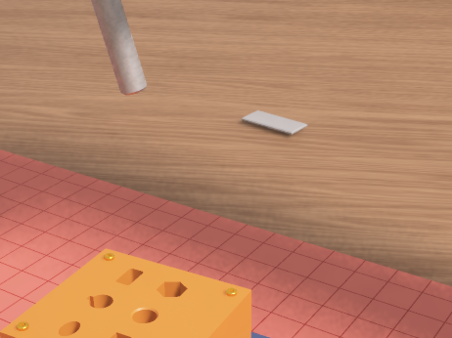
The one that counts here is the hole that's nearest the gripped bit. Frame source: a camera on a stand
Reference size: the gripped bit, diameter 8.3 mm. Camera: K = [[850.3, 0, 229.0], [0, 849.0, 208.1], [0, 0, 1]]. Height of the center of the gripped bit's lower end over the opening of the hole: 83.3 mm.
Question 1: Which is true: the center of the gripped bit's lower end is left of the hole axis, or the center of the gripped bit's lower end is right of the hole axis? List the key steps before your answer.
Lower end at [134, 90], hole at [144, 315]
Gap along the axis ≈ 83.3 mm
Pushed straight in, it lands at [147, 316]
Its miss has a component of 3.0 px right
Scale that way ≈ 2.87 px/mm
Offset = 3.0 / 2.87 = 1.0 mm
So: right
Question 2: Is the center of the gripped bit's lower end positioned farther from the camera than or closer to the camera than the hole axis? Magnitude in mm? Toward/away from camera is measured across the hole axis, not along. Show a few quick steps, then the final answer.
Lower end at [134, 90], hole at [144, 315]
Gap along the axis ≈ 83.3 mm
Pushed straight in, it lands at [147, 316]
Its miss has a component of 1.5 px closer to the camera
Scale that way ≈ 1.65 px/mm
Offset = 1.5 / 1.65 = 0.9 mm
So: 0.9 mm closer
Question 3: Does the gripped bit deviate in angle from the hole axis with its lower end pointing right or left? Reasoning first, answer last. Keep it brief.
Lower end at [134, 90]
20 mm back along its center line: [114, 27]
If it were straight, that would be at [130, 26]
The difference has a component of 16.2 px left
At about 3.43 px/mm, that's 16.2 / 3.43 = 4.7 mm
Its tail end leans asin(4.7 / 20) = 14° that way, so its lower end points right
So: right
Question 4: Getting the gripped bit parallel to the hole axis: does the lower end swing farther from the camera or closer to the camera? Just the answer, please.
farther
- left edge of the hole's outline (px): [132, 316]
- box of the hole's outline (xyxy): [132, 308, 156, 322]
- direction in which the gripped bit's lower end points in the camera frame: [0.24, 0.87, 0.42]
